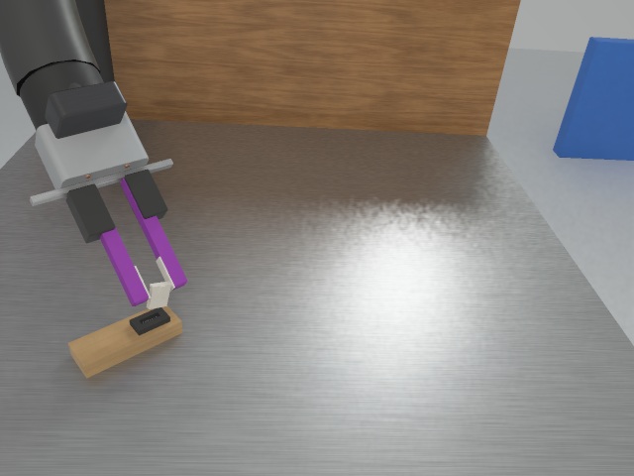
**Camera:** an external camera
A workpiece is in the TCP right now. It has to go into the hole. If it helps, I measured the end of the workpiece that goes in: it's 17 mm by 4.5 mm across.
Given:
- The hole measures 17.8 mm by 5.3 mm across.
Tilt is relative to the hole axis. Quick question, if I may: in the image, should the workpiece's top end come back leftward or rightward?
It should come back 15° leftward.

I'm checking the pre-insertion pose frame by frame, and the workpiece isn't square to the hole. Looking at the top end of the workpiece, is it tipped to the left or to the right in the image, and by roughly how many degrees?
To the right, about 15°

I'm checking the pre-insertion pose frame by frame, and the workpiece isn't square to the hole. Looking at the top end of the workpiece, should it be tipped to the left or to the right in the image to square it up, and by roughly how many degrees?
To the left, about 15°

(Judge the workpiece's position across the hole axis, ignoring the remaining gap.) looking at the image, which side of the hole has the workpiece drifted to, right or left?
right

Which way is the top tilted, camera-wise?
Away from the camera.

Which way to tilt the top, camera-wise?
Toward the camera.
